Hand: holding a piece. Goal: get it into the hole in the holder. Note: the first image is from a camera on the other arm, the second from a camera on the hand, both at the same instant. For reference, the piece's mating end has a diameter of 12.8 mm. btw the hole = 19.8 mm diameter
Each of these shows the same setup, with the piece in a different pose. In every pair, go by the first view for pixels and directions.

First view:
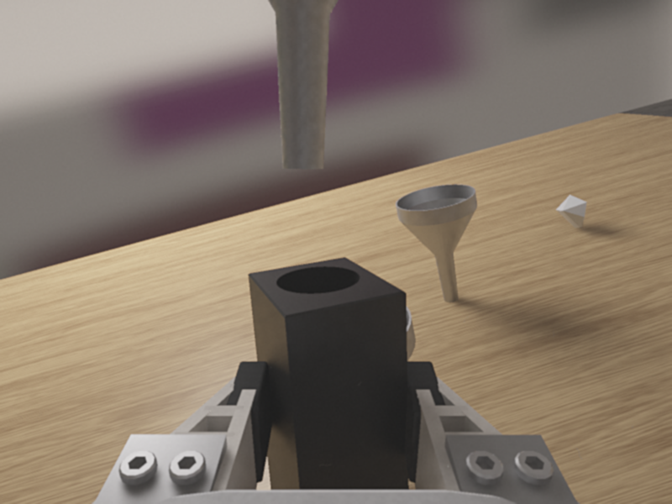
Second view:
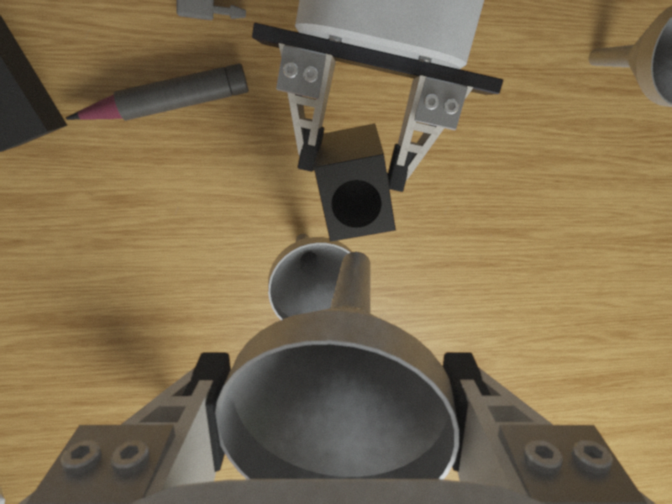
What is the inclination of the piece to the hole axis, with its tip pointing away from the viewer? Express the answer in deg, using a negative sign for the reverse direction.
-4

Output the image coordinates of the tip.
(303, 168)

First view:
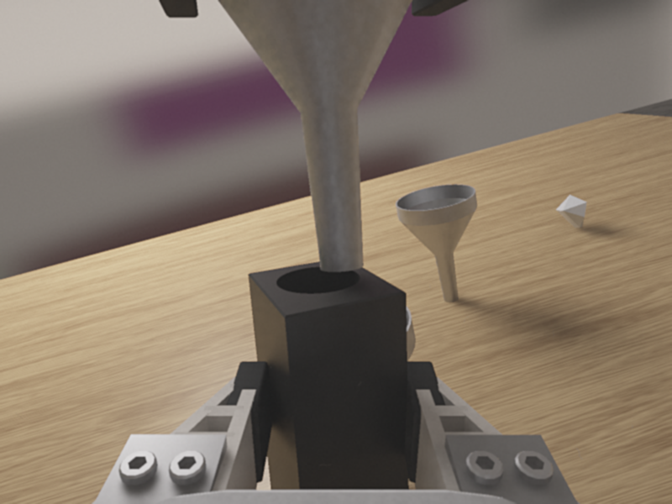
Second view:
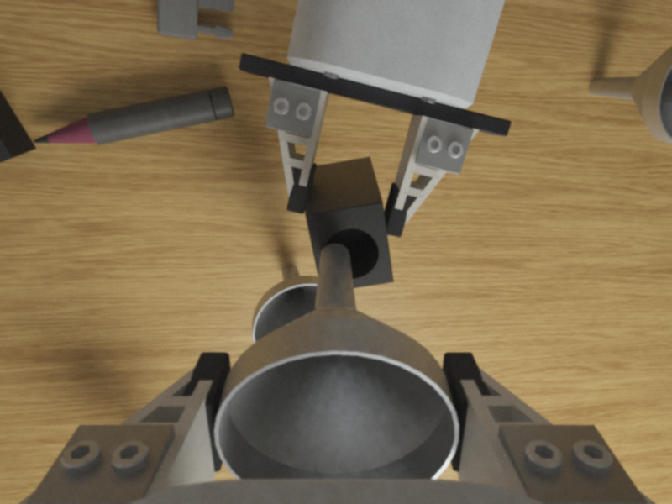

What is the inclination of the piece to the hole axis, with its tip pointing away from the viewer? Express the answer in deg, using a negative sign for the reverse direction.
-6

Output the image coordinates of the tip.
(342, 267)

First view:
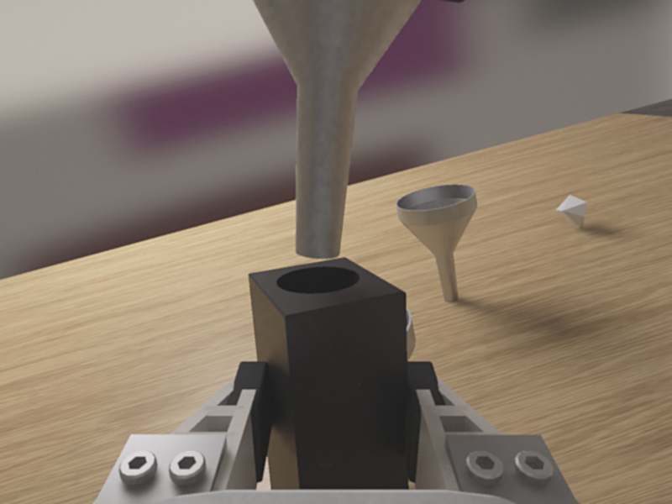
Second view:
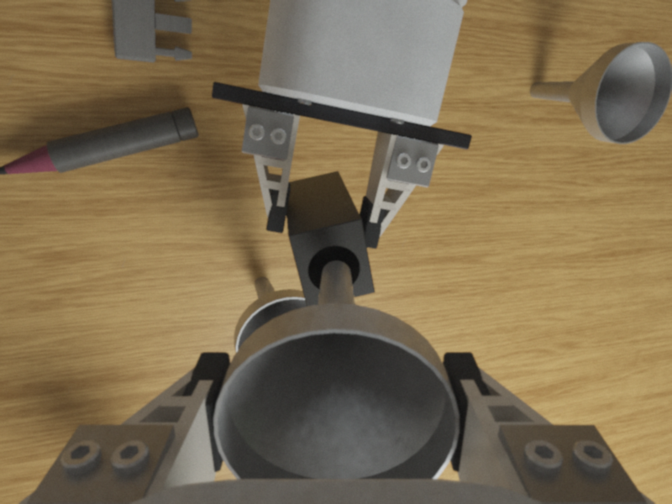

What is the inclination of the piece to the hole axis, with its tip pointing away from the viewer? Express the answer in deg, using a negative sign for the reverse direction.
0

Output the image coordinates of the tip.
(317, 252)
